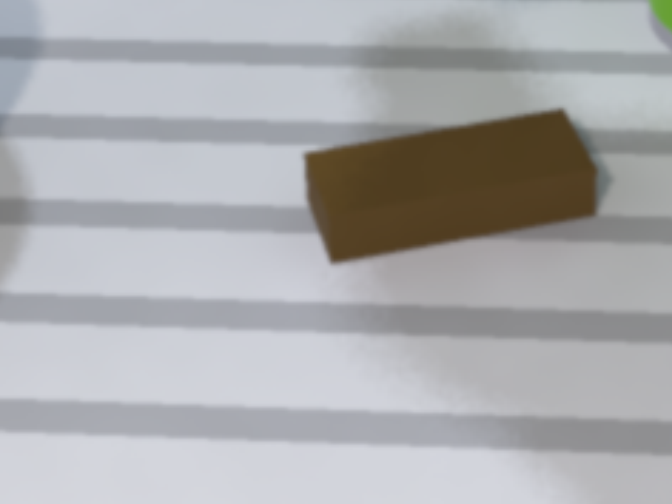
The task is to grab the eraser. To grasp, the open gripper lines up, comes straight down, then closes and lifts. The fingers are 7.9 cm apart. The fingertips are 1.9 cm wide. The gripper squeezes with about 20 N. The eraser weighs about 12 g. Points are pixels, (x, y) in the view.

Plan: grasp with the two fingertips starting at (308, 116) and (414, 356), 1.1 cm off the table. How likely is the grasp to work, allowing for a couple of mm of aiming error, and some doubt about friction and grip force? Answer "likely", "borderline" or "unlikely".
borderline
